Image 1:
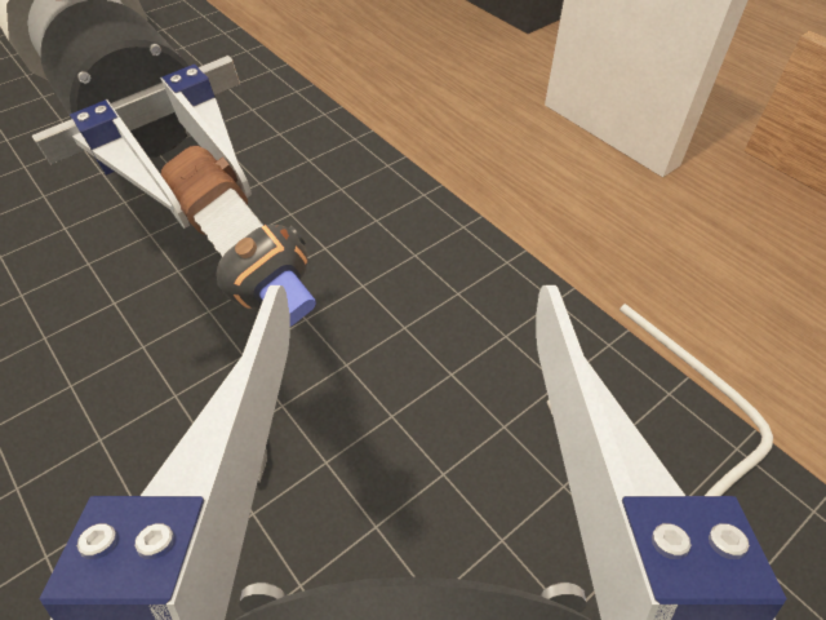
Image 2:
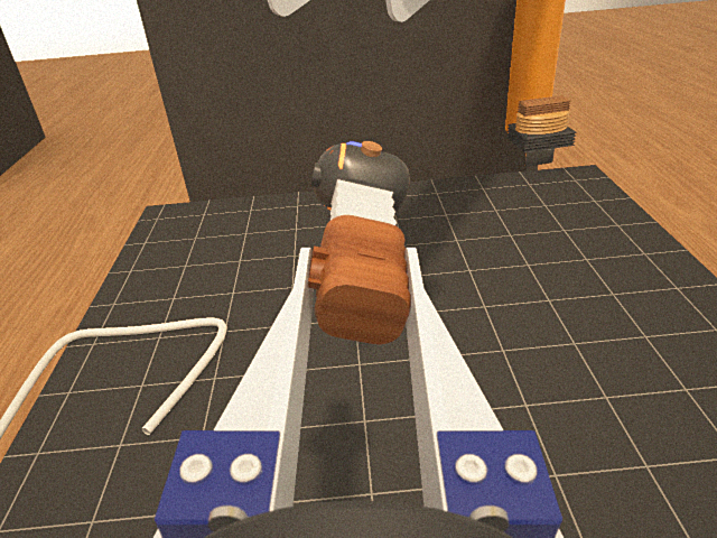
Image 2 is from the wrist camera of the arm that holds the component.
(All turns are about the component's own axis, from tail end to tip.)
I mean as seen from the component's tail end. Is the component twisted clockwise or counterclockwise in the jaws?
Clockwise
